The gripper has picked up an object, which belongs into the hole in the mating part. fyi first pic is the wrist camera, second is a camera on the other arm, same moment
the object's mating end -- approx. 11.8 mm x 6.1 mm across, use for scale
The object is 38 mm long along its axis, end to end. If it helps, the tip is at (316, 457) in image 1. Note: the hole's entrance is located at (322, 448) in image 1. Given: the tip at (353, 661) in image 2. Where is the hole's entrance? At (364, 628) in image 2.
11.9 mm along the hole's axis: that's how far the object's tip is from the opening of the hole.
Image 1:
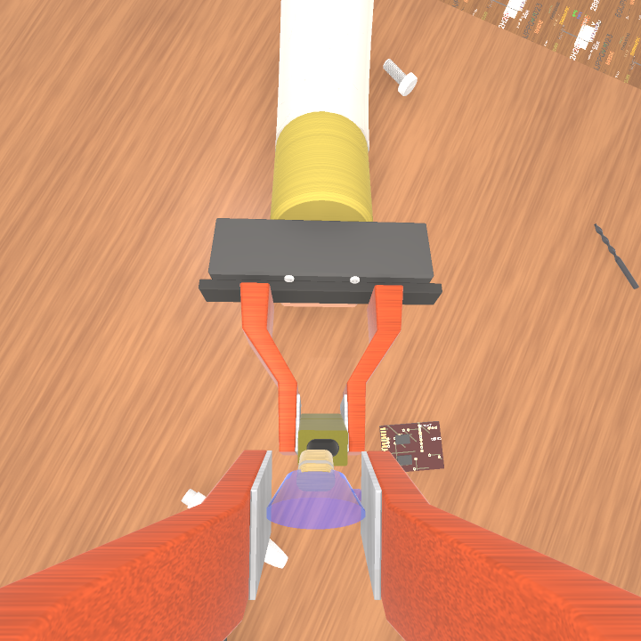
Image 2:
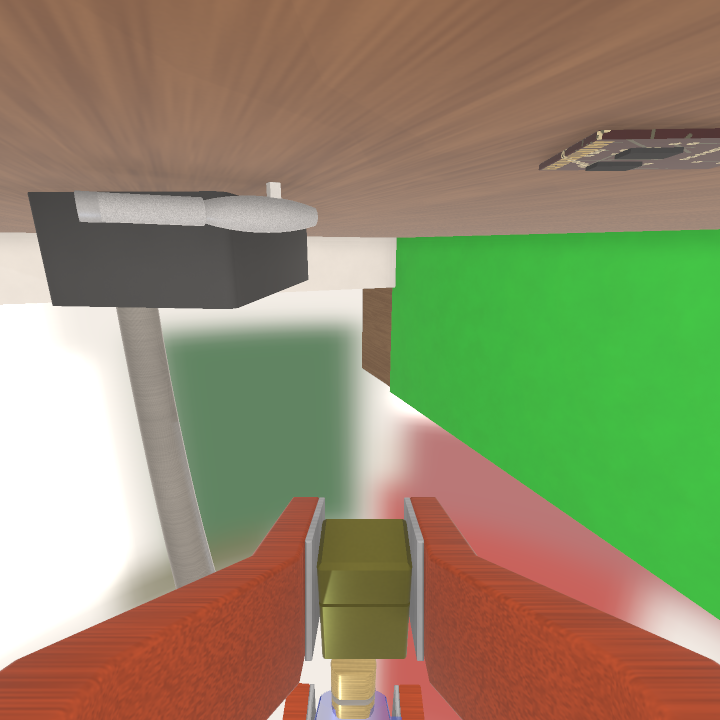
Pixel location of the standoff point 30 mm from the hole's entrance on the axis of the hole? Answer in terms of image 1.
(326, 480)

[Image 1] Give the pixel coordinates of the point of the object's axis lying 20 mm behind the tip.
(315, 482)

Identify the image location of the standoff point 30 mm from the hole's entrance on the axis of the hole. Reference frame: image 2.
(364, 701)

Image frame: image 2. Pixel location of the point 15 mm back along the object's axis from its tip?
(353, 696)

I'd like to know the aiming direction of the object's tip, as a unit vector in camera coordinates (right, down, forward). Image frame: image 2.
[0.02, -0.92, -0.39]

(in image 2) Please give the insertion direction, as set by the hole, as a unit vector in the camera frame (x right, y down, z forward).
[0.00, -0.92, -0.38]

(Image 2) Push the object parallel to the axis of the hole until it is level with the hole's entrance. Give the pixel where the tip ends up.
(353, 630)

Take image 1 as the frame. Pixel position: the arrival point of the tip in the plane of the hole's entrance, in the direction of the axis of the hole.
(315, 446)

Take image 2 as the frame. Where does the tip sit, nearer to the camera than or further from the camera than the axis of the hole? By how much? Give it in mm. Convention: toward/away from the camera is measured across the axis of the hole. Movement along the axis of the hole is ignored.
0.4 mm nearer

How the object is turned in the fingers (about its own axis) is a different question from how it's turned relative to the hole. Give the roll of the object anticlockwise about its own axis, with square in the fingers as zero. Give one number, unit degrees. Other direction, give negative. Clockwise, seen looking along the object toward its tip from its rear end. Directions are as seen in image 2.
0
